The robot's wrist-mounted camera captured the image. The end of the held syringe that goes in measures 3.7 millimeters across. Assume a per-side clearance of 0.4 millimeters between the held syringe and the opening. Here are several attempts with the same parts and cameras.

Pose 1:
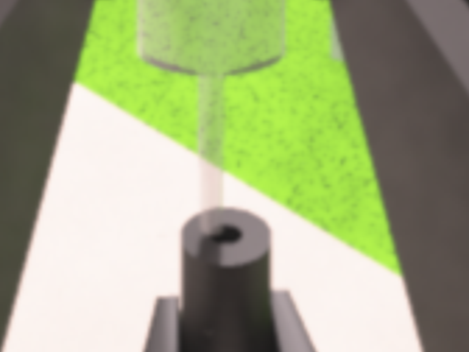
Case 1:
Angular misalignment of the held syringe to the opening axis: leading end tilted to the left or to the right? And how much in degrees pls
0 deg
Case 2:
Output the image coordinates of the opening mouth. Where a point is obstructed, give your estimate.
(226, 234)

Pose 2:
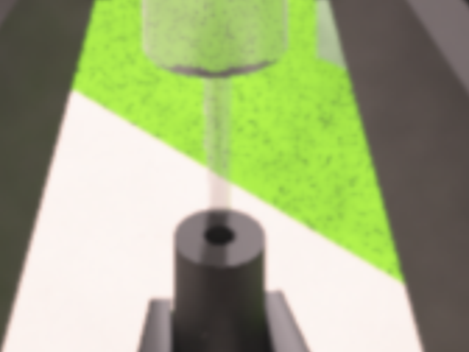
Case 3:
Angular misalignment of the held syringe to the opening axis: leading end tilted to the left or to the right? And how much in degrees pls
1 deg right
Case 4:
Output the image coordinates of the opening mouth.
(219, 235)

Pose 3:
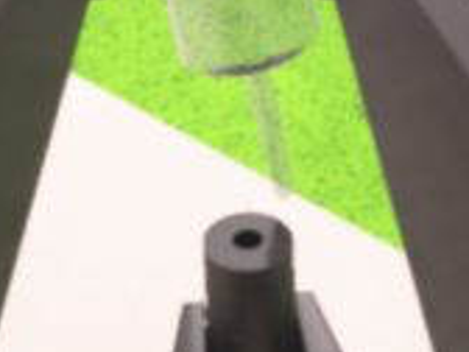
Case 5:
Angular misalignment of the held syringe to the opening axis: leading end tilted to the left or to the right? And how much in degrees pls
10 deg right
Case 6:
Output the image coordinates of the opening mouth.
(247, 239)

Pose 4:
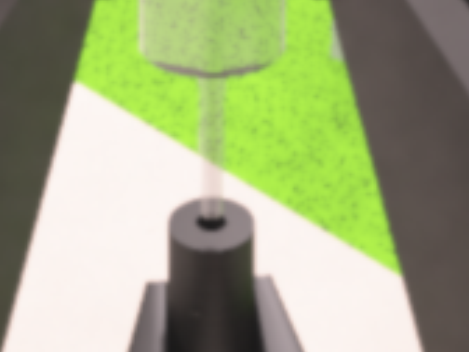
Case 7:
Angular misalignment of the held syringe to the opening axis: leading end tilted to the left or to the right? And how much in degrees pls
0 deg
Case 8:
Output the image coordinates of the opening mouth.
(211, 222)

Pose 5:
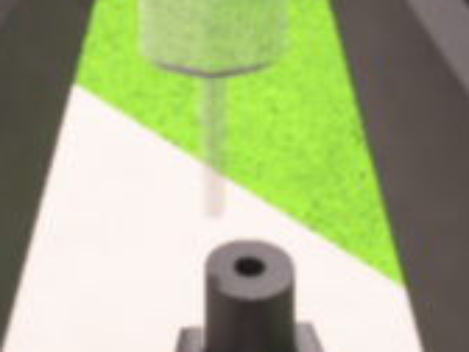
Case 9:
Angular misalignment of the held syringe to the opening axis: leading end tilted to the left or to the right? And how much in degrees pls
0 deg
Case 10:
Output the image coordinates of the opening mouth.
(249, 266)

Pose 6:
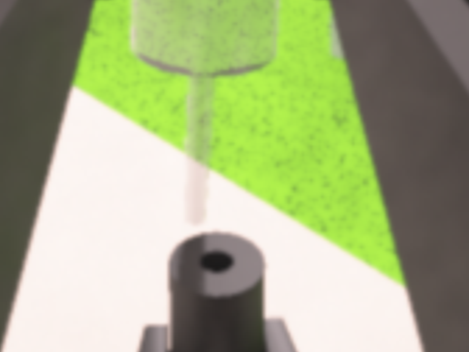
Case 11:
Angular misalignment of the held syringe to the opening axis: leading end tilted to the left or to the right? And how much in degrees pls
3 deg left
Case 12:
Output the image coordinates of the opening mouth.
(216, 261)

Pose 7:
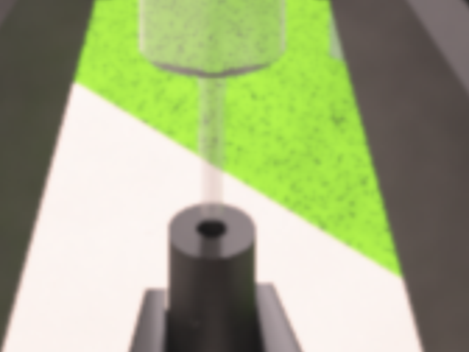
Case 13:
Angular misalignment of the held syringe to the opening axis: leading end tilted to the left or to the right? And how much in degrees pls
0 deg
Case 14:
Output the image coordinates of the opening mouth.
(211, 228)

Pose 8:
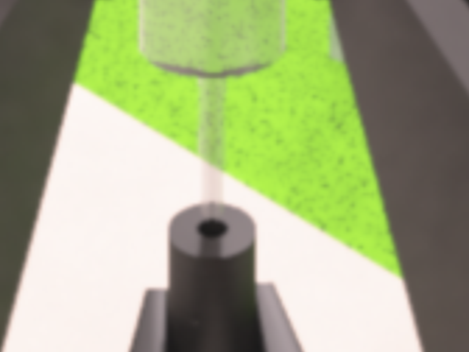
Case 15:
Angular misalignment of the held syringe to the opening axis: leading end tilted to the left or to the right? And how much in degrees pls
0 deg
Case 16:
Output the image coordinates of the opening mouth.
(212, 228)
